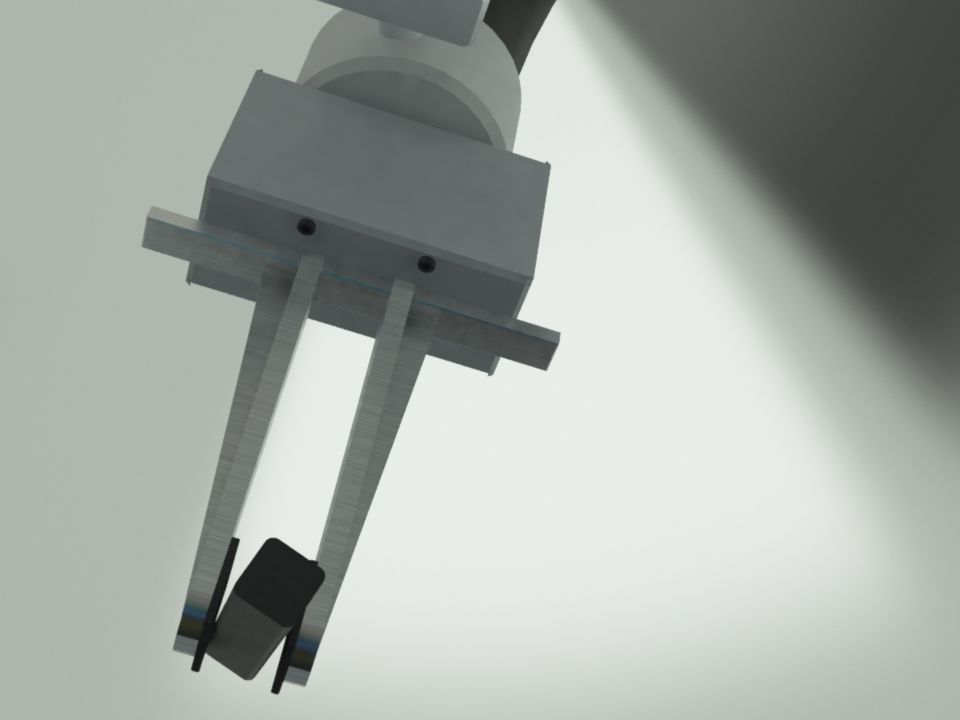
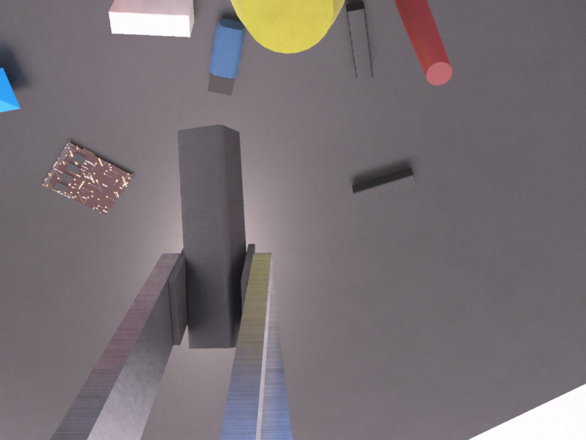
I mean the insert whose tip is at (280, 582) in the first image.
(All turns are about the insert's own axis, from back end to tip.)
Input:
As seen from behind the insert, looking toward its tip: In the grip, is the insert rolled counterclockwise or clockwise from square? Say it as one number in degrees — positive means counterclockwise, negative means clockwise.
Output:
18
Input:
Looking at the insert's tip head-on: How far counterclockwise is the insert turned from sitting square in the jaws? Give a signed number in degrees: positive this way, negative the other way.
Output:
-18
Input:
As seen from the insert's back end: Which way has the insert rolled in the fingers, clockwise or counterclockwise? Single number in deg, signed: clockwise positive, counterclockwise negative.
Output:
-18
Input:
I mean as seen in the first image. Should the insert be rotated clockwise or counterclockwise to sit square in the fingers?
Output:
Counterclockwise
